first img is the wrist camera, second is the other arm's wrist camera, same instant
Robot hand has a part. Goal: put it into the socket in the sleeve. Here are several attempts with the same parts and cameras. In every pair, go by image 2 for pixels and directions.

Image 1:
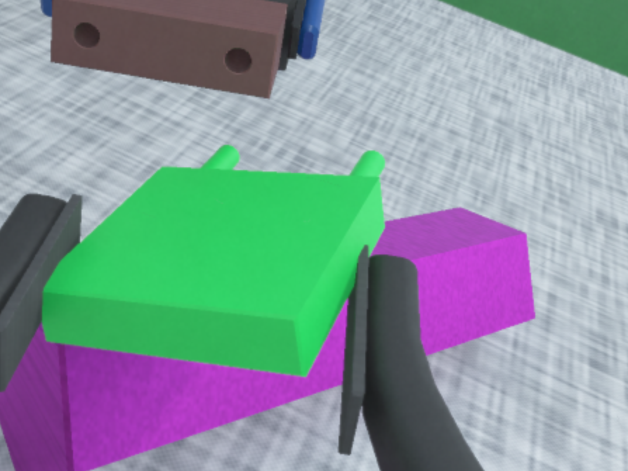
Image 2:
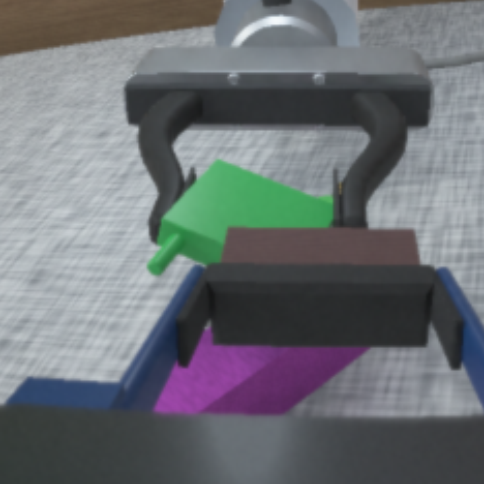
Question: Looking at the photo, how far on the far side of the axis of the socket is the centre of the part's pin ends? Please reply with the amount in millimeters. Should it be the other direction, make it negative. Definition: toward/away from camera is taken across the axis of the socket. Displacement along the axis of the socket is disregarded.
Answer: 19.0
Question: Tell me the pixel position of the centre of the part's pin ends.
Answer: (205, 291)

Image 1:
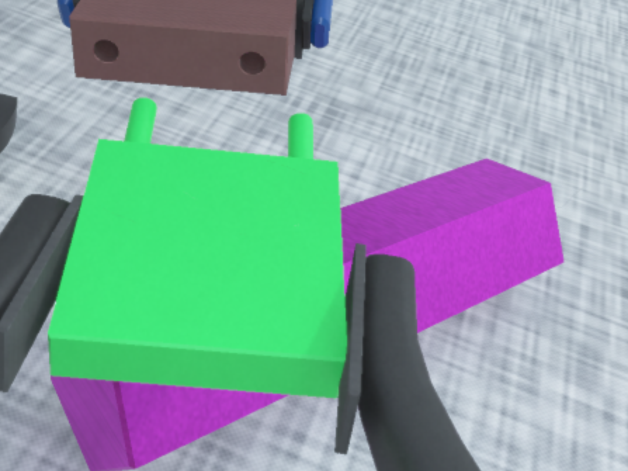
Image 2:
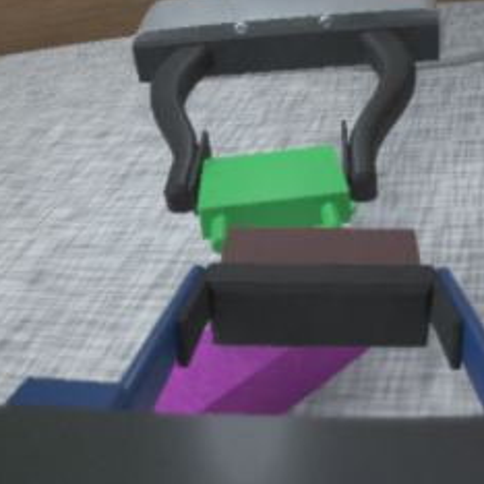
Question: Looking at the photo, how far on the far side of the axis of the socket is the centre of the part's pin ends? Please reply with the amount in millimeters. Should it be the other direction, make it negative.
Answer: 4.6
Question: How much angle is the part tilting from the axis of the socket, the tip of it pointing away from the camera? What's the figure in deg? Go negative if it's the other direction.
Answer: -6
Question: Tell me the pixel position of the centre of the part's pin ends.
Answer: (277, 240)

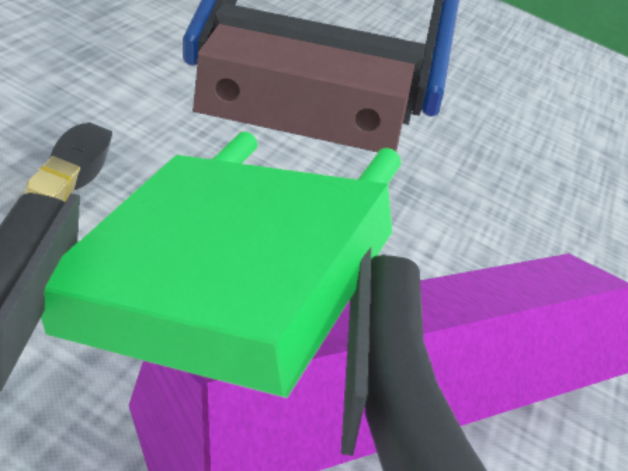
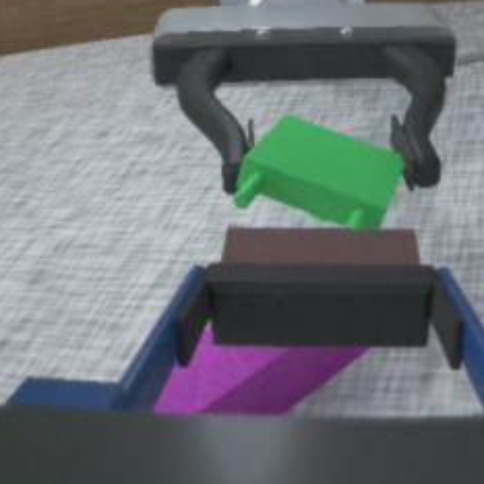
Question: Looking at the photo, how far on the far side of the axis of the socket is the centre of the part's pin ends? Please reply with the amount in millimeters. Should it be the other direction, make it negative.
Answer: 0.5
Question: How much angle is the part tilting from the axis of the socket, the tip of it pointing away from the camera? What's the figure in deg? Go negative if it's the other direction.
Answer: -4
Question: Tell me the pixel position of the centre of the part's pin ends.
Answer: (293, 221)

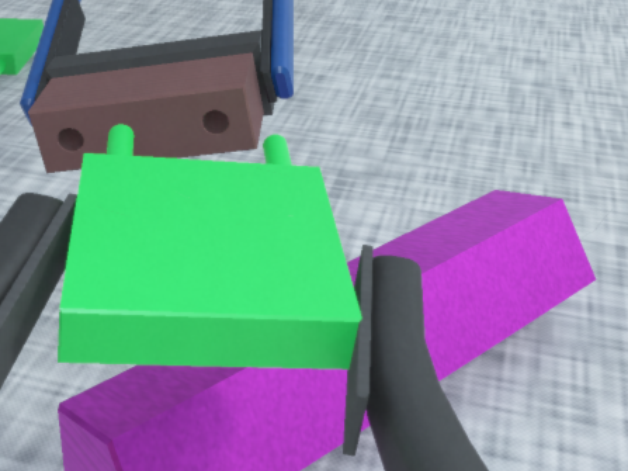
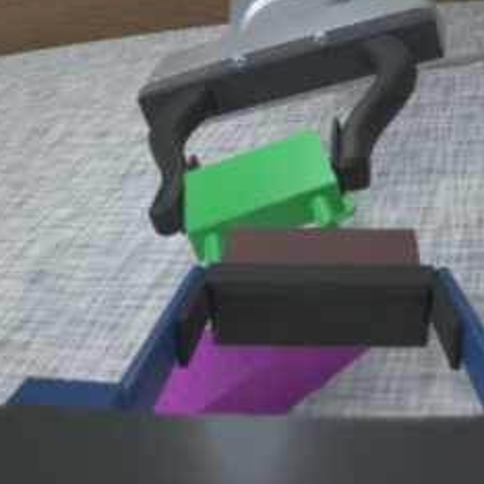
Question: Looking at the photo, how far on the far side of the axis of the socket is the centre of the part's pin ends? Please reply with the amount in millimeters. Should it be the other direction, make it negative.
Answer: 2.1
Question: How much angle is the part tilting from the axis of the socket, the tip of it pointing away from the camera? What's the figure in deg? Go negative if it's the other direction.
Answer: -4
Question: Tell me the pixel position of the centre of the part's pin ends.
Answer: (272, 250)

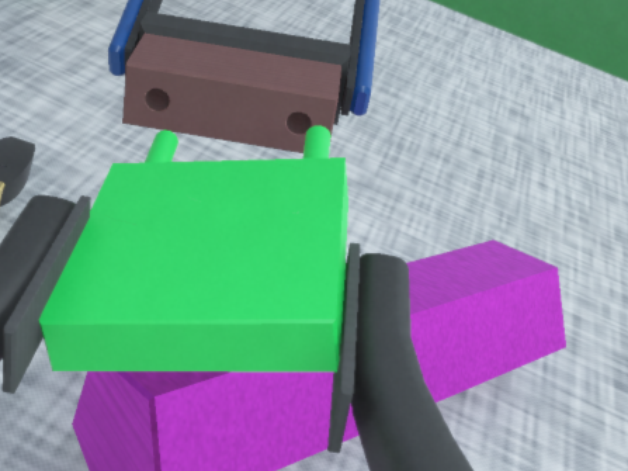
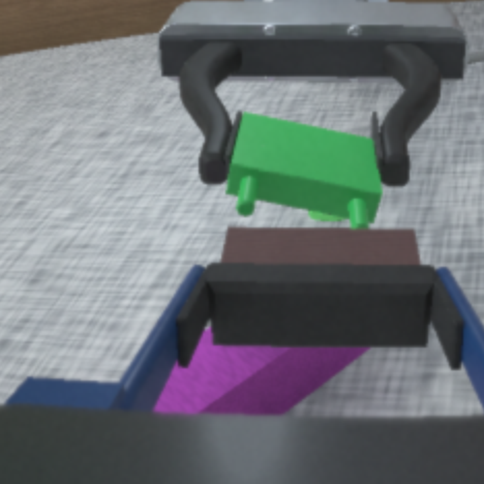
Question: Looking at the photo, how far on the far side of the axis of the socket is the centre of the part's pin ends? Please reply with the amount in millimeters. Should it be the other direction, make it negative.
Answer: -1.5
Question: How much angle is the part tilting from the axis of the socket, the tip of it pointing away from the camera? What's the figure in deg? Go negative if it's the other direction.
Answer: -2
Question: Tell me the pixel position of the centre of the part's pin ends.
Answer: (303, 221)
